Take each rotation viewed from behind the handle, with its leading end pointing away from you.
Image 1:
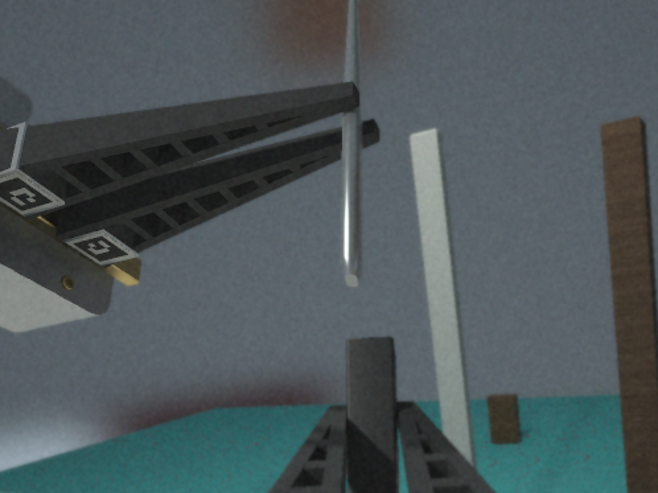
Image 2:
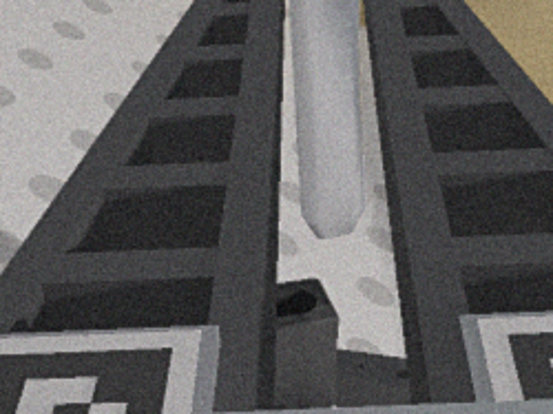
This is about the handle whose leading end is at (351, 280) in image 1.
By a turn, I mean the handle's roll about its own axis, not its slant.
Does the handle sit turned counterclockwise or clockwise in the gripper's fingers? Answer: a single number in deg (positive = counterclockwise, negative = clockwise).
17

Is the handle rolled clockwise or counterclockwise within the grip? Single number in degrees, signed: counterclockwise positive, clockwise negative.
17
